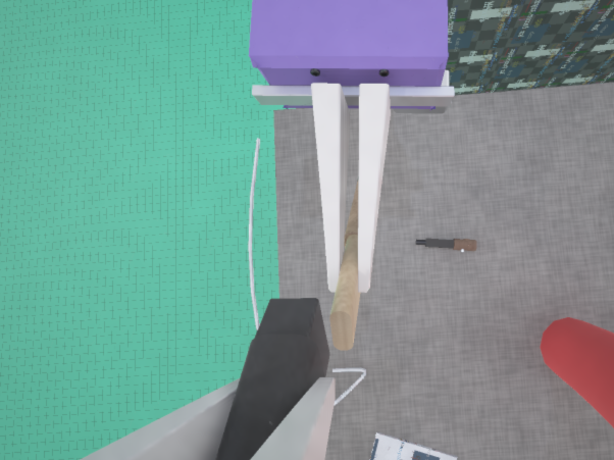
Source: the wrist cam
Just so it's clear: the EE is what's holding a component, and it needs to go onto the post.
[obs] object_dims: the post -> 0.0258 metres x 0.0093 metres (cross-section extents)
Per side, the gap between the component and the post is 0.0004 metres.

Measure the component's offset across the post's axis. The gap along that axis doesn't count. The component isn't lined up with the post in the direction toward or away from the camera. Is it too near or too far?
Too near
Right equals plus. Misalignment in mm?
-16.4 mm
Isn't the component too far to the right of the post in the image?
No
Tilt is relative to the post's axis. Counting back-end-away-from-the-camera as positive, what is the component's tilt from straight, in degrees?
2.0 degrees
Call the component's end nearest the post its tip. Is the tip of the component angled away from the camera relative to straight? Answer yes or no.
no
